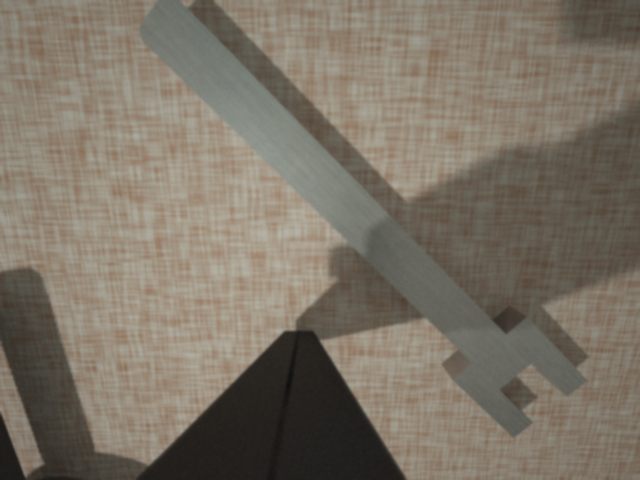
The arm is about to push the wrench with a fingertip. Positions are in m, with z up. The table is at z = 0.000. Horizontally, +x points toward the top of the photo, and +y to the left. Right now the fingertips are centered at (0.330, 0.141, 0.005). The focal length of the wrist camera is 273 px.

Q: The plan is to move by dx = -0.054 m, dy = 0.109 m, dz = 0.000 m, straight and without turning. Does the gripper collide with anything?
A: No.

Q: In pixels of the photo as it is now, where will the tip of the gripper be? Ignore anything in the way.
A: (96, 433)
